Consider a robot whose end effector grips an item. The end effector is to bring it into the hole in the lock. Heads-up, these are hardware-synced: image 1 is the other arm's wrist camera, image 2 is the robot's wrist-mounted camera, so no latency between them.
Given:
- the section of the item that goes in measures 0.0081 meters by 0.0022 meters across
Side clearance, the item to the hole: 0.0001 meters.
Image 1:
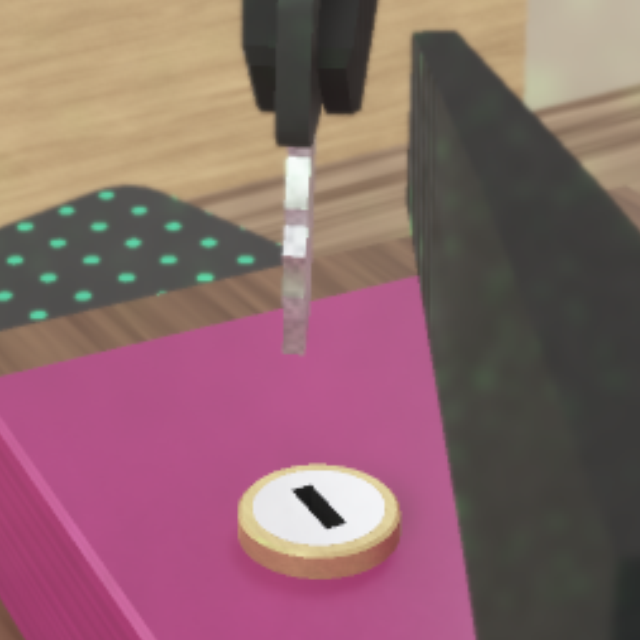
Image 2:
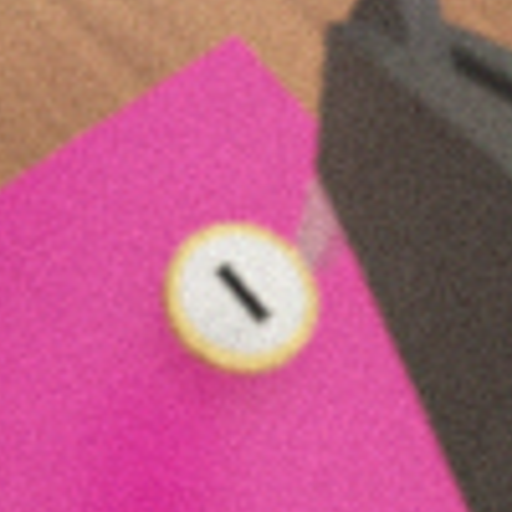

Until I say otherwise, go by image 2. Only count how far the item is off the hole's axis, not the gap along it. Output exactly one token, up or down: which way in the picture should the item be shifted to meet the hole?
up
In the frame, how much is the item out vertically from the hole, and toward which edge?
1.6 mm, toward the bottom edge
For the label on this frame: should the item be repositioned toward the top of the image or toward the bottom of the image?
Top
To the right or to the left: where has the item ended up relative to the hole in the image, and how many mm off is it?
To the right, 2.7 mm
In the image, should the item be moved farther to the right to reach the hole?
No
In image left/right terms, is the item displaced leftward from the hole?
No
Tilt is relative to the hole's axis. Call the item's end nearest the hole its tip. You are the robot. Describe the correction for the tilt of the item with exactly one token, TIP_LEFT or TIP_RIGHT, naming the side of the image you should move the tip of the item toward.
TIP_LEFT
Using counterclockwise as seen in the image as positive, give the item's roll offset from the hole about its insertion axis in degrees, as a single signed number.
-33
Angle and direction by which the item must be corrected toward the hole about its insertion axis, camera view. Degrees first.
33° counterclockwise
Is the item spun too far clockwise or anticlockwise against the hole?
clockwise
